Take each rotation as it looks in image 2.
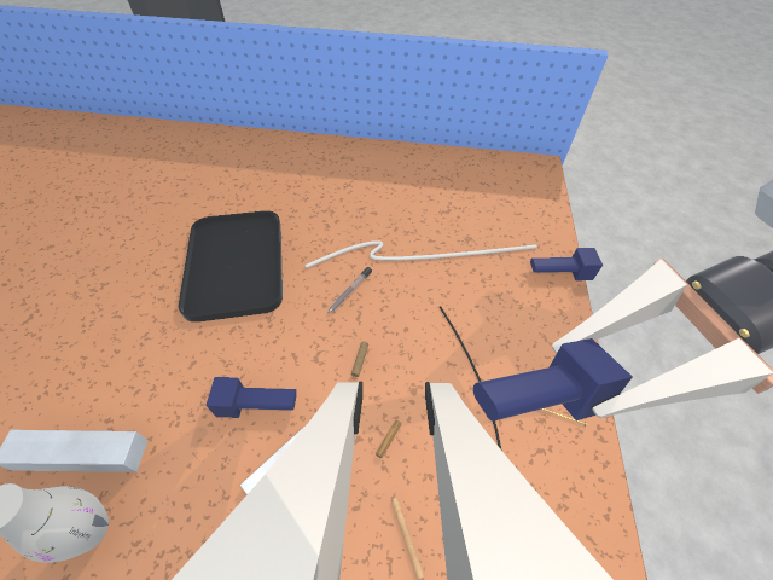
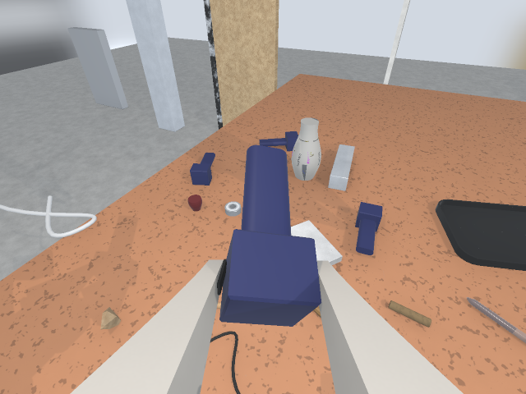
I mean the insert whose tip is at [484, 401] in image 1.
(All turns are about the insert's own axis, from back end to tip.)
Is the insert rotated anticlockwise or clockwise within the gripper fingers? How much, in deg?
clockwise, 13°
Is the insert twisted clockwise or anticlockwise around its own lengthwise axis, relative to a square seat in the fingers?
clockwise
